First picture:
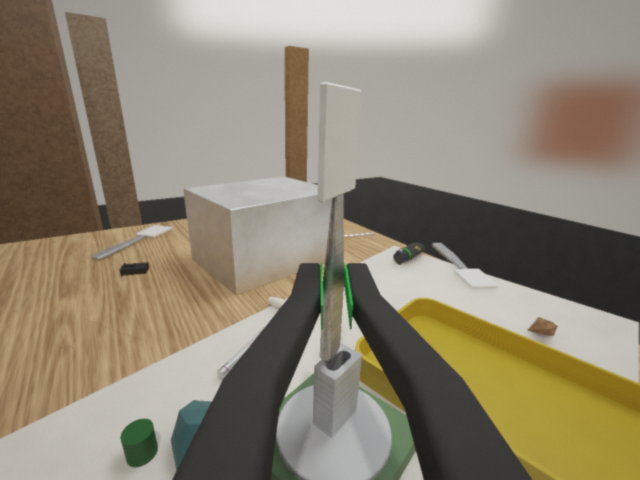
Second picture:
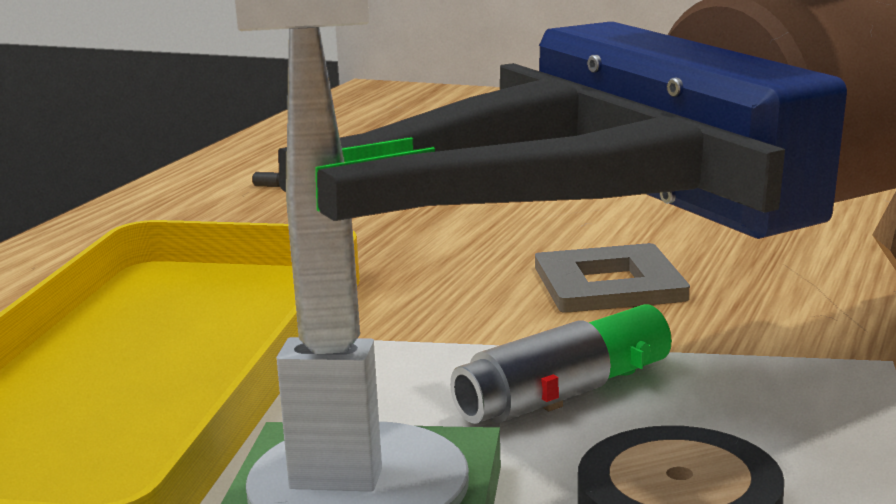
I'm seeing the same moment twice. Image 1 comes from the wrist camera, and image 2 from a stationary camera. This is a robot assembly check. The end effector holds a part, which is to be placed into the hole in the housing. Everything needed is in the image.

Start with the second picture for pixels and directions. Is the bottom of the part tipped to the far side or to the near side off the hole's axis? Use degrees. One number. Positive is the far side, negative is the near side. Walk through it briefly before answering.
Bottom at [330, 350]
50 mm back along its center line: [315, 159]
If it were straight, that would be at [315, 159]
The difference has a component of 0.2 px to the near side
At about 1.14 px/mm, that's 0.2 / 1.14 = 0.2 mm
Its back end leans asin(0.2 / 50) = 0° that way
So: 0

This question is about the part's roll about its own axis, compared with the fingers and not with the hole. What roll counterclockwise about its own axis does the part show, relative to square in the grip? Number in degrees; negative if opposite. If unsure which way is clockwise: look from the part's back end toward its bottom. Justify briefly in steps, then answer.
Across its bottom, its midline runs from [312, 351] to [348, 349]
Square in the fingers, that would run from [314, 355] to [346, 345]
So it's rolled about 29° clockwise
So: -29

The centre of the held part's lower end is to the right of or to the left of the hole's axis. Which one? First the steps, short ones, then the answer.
Bottom at [330, 350], hole at [325, 348]
Gap along the axis ≈ 1.3 mm
Pushed straight in, it lands at [331, 355]
Its miss has a component of 4.8 px right
Scale that way ≈ 3.96 px/mm
Offset = 4.8 / 3.96 = 1.2 mm
So: Right

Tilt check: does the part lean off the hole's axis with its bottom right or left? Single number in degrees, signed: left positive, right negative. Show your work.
Bottom at [330, 350]
50 mm back along its center line: [315, 159]
If it were straight, that would be at [315, 159]
The difference has a component of 0.8 px left
At about 4.21 px/mm, that's 0.8 / 4.21 = 0.2 mm
Its back end leans asin(0.2 / 50) = 0° that way
So: 0

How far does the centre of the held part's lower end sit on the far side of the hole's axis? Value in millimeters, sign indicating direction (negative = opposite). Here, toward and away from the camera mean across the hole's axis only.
-4.2

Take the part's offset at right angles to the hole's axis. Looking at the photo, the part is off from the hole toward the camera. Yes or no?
Yes

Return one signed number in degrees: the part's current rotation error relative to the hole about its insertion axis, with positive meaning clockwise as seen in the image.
-11

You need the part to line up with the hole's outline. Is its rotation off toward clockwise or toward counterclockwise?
It's off toward counterclockwise.
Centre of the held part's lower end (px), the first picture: [329, 357]
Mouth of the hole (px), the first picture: [338, 360]
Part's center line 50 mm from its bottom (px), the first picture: [334, 265]
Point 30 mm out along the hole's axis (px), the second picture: [316, 237]
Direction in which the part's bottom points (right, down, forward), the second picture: [0.04, 0.94, 0.35]
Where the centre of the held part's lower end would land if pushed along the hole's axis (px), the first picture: [329, 359]

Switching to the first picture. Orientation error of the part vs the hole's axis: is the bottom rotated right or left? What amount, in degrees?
0 degrees
